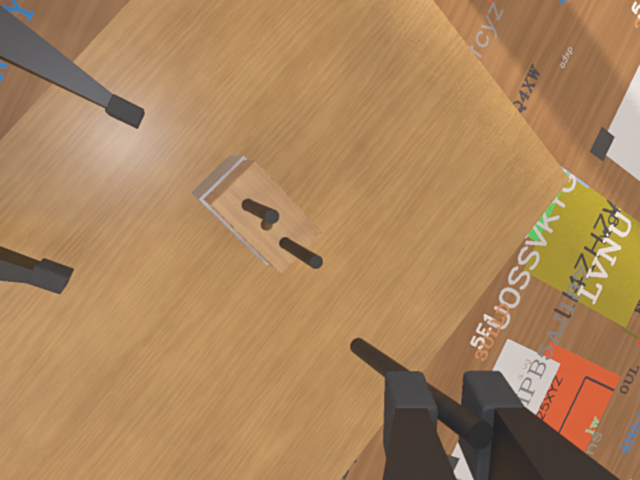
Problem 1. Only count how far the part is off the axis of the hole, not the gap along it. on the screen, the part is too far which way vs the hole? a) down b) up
a
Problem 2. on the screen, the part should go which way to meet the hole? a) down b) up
b
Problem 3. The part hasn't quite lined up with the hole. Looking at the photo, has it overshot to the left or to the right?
It has overshot to the right.
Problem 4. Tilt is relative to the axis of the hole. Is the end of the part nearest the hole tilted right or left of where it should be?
right
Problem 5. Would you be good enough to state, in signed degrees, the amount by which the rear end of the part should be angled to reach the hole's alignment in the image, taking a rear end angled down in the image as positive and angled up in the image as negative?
+7°
